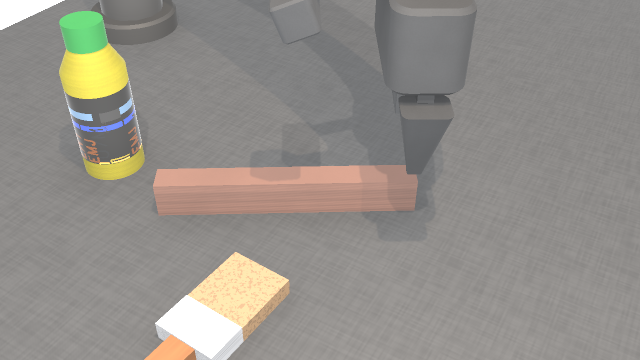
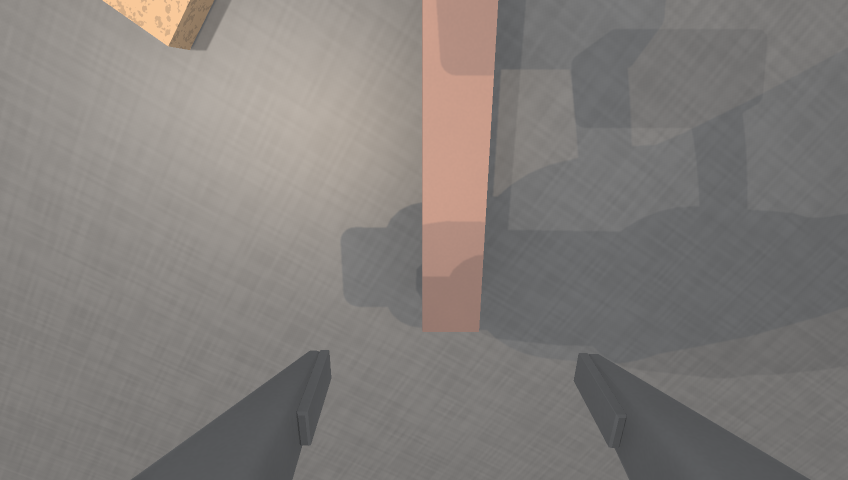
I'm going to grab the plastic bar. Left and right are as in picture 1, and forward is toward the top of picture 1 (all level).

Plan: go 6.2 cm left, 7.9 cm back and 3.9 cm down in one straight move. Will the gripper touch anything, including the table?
No
